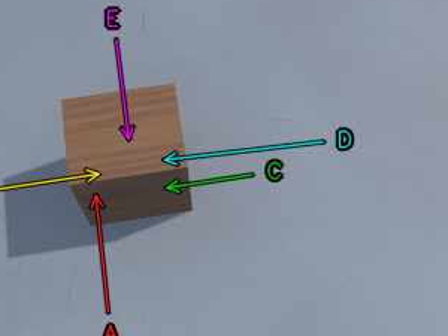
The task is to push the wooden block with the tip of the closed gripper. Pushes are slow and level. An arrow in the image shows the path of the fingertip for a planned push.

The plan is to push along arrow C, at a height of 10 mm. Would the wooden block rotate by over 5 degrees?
Yes.
